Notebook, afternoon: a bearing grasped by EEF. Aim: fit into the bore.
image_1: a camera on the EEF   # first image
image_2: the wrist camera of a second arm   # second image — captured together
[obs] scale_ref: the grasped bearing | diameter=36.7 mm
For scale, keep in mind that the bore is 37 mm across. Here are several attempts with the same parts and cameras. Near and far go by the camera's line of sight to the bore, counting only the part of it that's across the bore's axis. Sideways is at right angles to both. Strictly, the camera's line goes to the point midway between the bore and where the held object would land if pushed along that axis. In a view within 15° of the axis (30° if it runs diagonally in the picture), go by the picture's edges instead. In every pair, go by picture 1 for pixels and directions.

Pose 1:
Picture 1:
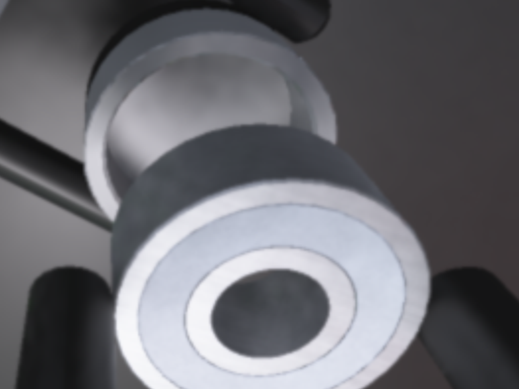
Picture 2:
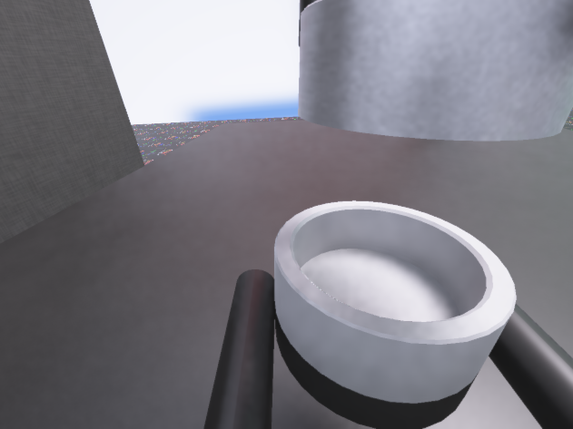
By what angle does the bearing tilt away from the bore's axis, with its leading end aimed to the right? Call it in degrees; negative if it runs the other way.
0

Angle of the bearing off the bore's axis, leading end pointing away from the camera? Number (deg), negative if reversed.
0
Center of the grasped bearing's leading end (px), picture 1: (242, 243)
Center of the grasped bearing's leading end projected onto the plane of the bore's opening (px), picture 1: (209, 155)

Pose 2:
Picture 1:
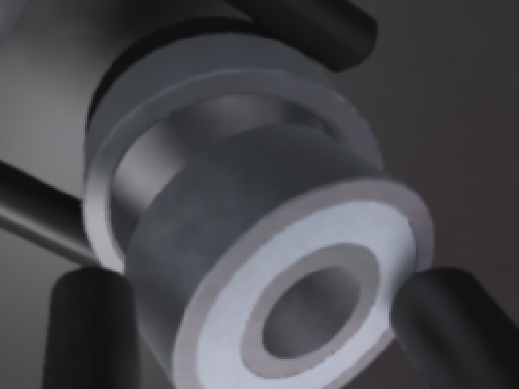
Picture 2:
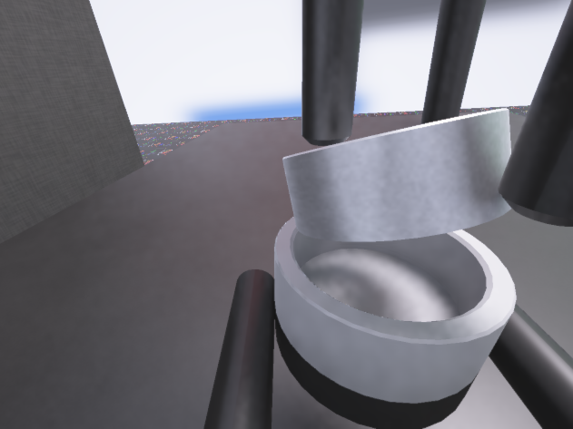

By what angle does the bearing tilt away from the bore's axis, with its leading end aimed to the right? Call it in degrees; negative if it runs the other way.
-20
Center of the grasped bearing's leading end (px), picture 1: (245, 246)
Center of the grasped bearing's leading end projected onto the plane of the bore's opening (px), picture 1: (231, 208)

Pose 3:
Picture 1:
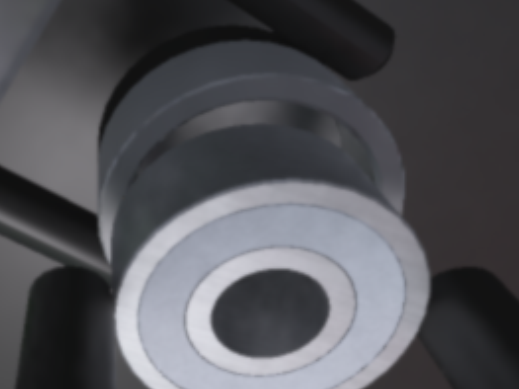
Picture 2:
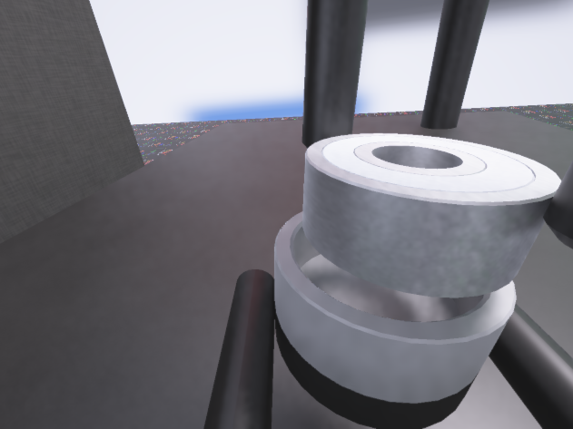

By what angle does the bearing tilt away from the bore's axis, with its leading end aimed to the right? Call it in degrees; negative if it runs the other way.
0

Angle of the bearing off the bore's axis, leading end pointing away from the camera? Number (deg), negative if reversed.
0
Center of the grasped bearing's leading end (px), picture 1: (242, 243)
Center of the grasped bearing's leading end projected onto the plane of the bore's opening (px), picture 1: (233, 218)

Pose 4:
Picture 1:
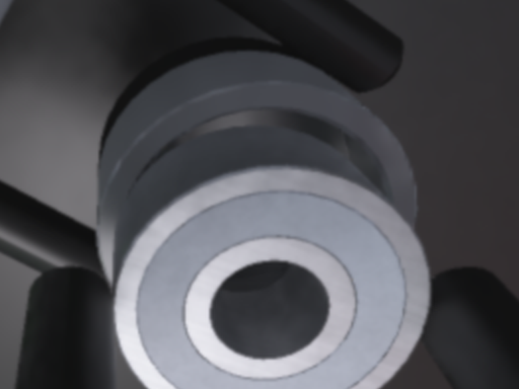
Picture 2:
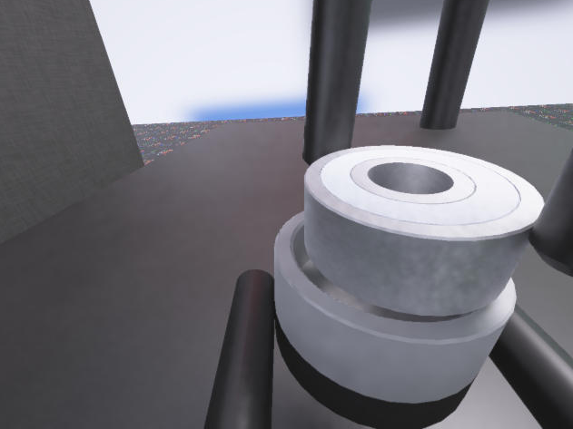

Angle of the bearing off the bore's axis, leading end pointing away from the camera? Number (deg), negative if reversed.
4
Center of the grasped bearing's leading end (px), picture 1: (244, 250)
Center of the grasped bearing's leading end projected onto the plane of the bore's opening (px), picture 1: (241, 240)
